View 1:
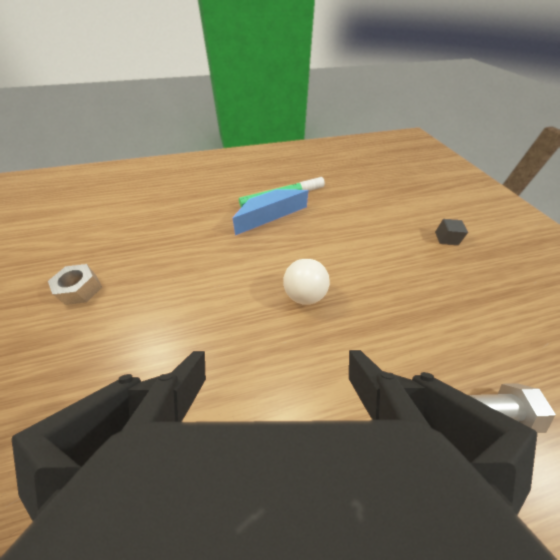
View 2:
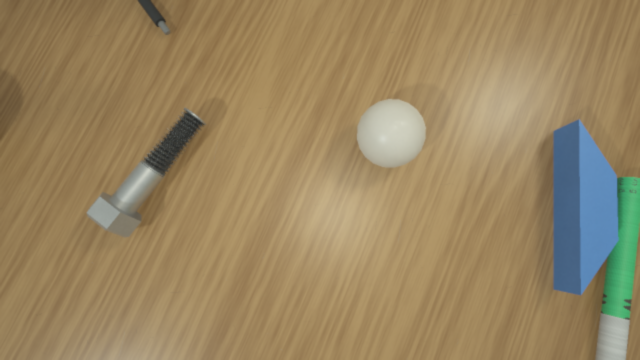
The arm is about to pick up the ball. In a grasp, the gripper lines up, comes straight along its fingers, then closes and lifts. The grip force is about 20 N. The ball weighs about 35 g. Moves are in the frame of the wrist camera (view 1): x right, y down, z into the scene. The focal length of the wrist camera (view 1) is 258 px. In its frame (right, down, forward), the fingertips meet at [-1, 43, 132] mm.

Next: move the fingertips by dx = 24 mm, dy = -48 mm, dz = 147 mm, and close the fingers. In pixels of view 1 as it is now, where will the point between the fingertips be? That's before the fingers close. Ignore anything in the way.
[301, 276]

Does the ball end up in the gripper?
Yes

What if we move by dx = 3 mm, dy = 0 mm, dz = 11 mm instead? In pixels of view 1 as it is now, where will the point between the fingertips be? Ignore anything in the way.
[283, 358]

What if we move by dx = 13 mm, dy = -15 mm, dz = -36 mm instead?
[311, 355]
